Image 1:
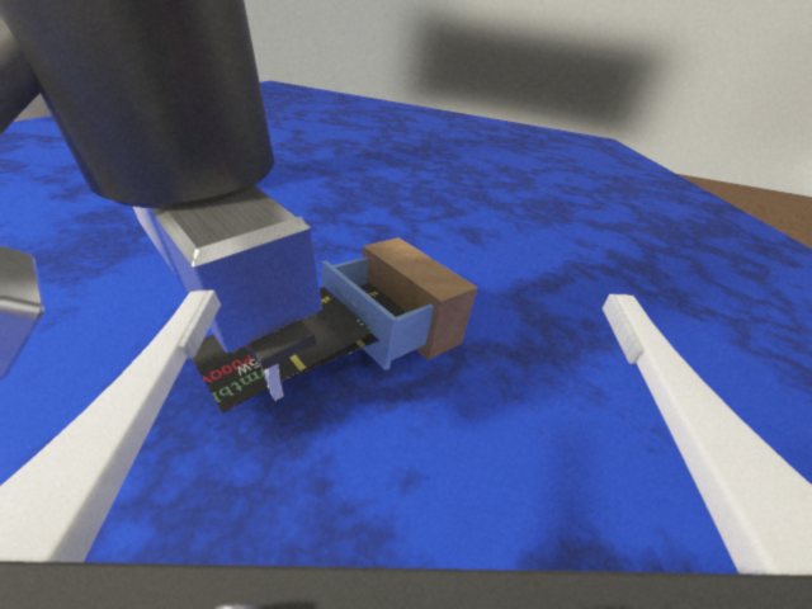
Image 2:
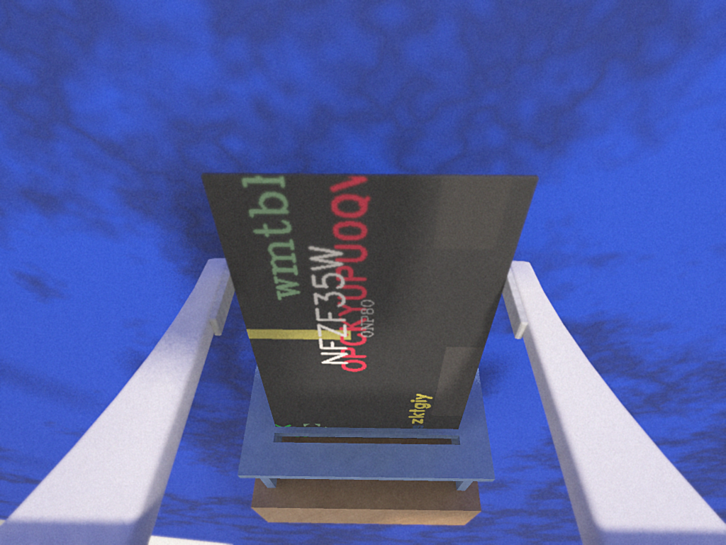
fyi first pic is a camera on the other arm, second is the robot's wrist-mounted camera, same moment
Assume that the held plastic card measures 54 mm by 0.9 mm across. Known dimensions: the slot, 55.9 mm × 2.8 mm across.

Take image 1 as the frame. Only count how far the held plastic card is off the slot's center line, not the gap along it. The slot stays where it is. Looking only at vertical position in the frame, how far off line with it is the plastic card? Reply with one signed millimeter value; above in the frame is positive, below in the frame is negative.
-1.7 mm

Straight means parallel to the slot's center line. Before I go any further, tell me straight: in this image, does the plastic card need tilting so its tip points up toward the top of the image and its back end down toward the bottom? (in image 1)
No

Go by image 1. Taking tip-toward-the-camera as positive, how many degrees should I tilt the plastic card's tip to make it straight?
-6 degrees

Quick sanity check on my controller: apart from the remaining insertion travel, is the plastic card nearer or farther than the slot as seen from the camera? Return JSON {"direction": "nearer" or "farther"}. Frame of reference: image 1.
{"direction": "farther"}

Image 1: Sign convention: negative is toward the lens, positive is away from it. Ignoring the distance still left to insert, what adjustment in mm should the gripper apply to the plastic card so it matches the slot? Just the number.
-1.5

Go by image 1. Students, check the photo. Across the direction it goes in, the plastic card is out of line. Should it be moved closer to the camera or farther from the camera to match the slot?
Closer
